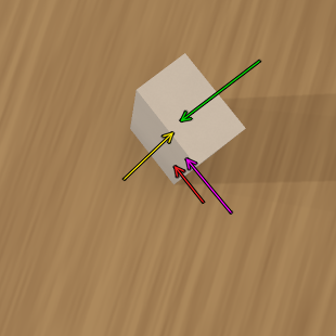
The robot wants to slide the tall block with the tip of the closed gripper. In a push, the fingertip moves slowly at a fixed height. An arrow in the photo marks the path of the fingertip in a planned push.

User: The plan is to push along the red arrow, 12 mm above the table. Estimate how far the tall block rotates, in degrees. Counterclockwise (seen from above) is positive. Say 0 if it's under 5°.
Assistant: -15
